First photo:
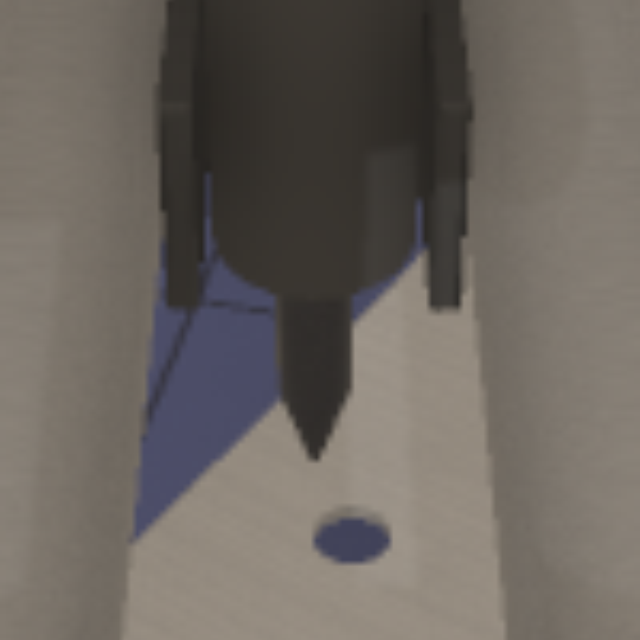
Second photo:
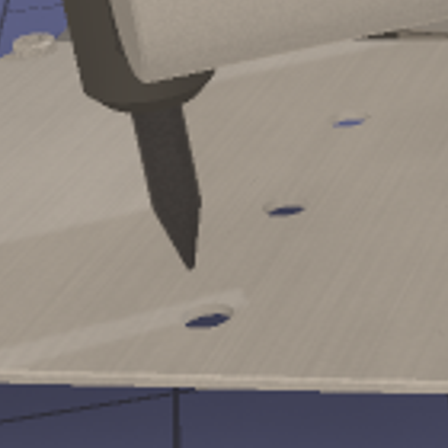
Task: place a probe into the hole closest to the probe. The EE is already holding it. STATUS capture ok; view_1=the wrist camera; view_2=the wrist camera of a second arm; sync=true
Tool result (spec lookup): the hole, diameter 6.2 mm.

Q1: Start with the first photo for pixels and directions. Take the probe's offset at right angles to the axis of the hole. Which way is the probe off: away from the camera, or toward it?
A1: away

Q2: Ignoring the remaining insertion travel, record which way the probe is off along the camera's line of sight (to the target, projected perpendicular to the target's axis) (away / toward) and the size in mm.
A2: Away, 1.2 mm

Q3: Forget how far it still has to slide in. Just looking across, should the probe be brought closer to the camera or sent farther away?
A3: closer

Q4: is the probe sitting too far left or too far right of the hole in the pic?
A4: too far left

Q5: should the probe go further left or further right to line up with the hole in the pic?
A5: further right
